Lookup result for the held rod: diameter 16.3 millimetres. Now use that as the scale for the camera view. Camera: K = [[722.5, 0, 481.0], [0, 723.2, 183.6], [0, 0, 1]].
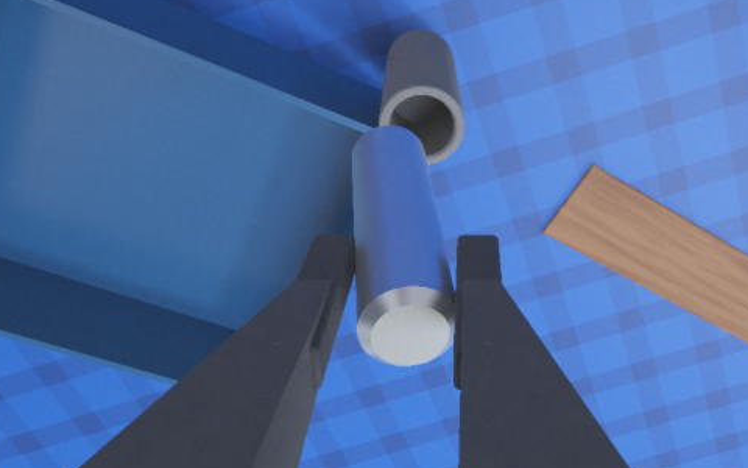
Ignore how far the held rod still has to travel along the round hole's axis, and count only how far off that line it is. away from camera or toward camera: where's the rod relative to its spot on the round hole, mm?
toward camera, 4 mm
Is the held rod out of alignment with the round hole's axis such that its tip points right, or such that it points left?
left
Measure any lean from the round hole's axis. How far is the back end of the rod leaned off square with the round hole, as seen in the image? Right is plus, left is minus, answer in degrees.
5°
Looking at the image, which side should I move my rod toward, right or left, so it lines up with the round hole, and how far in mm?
Right, 8 mm
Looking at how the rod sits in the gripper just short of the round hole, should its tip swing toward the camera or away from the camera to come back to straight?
Its tip should swing 4° away from the camera.
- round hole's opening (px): (421, 127)
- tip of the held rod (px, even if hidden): (388, 154)
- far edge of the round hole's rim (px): (420, 157)
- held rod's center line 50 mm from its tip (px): (405, 293)
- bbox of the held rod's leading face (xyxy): [361, 129, 415, 177]
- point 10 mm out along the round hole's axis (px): (422, 141)
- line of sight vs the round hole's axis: 21°
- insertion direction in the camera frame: [-0.08, -0.44, 0.90]
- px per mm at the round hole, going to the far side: 3.5
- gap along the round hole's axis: 28 mm
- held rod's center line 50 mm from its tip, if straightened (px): (377, 275)
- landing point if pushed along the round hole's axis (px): (392, 110)
